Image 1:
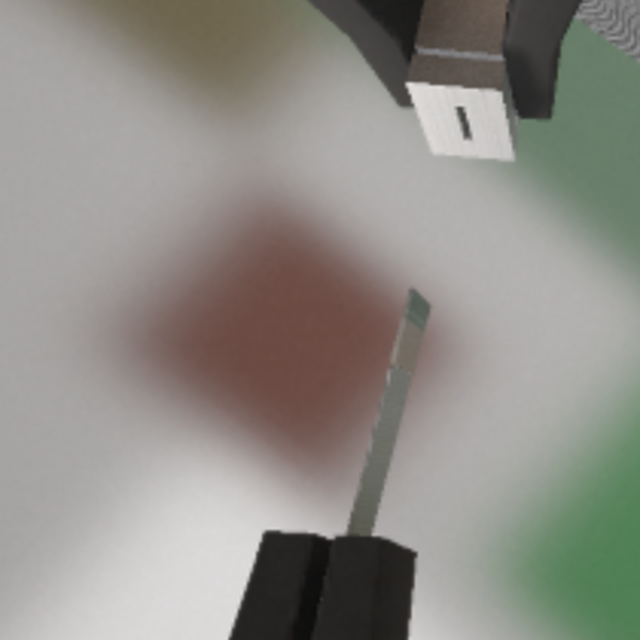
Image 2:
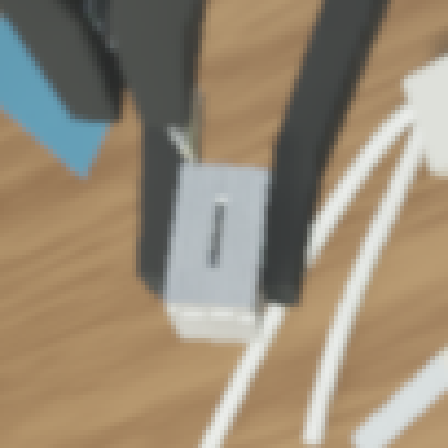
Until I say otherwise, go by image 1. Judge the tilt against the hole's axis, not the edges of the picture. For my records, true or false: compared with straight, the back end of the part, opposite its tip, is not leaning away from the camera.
False
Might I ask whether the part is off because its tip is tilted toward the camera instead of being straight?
Yes
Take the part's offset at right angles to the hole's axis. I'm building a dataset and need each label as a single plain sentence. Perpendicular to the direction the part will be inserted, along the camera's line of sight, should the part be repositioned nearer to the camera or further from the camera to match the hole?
It should be repositioned further from the camera.
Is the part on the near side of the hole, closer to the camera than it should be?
Yes
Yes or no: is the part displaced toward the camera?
Yes
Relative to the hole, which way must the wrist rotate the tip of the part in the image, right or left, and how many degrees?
Left, 3 degrees
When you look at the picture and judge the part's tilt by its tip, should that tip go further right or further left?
The tip should go further left.
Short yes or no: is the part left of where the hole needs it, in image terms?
Yes
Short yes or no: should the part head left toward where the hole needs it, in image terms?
No
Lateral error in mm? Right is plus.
-1.5 mm
